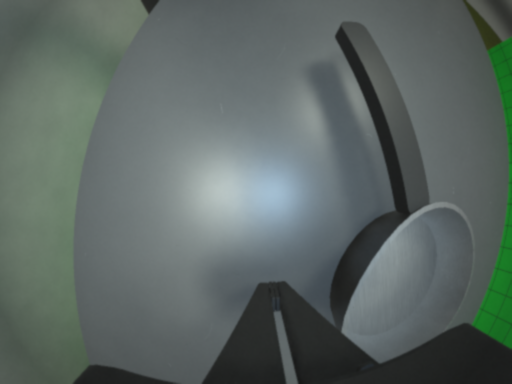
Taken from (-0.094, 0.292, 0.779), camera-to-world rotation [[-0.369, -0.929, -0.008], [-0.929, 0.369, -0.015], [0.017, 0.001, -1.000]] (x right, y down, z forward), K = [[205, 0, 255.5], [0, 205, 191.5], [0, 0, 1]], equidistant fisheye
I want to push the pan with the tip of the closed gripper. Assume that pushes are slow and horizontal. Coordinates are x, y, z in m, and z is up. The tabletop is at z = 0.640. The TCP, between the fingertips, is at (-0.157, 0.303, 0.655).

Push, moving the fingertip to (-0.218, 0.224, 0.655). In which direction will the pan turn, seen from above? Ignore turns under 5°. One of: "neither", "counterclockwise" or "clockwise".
counterclockwise

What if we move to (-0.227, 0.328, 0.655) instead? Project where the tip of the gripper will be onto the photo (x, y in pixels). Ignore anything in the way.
(271, 362)
